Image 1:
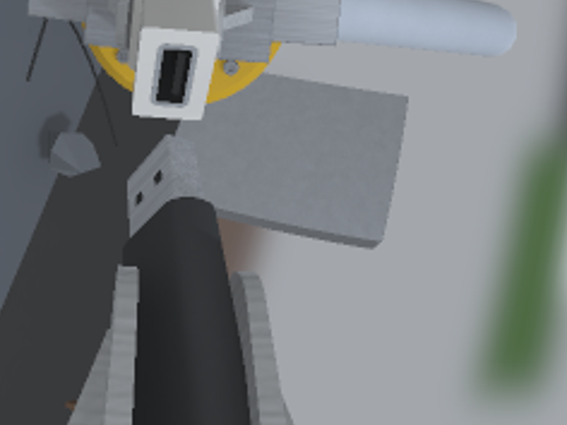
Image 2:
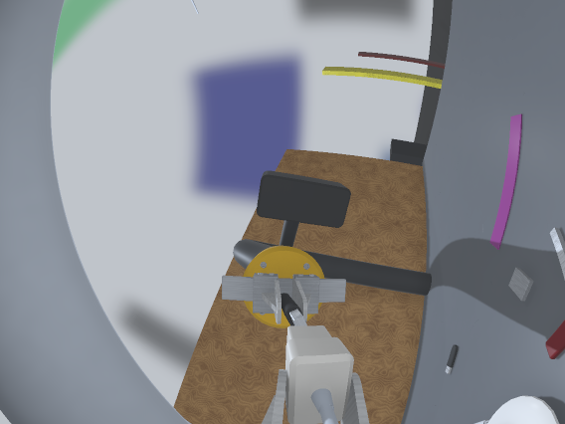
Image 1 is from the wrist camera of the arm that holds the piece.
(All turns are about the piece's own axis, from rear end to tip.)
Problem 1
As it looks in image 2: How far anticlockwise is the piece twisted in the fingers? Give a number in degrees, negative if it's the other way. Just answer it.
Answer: 24
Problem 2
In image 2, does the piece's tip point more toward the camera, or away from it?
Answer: Toward
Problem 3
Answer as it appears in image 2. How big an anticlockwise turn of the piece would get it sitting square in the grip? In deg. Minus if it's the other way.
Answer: -24
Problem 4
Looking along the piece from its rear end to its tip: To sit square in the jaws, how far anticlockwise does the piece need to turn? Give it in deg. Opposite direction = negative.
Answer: 24
